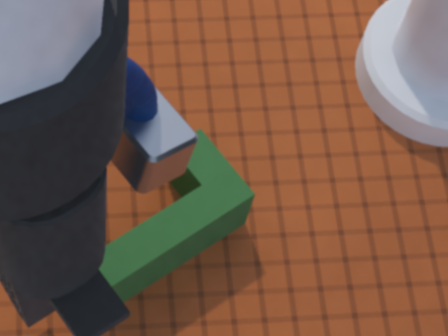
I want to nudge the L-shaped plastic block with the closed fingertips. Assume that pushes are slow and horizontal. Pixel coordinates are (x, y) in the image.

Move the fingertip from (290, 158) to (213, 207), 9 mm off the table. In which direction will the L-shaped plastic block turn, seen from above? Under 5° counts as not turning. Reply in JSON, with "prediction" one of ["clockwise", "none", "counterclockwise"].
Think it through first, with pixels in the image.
In the image, it goes mostly left.
The center of mass is at (173, 226). Projected to the push's height, it's at (172, 232).
The push's line passes through the center of mass.
Pushing left, through the center of mass, slides it with almost no turn.
Answer: {"prediction": "none"}
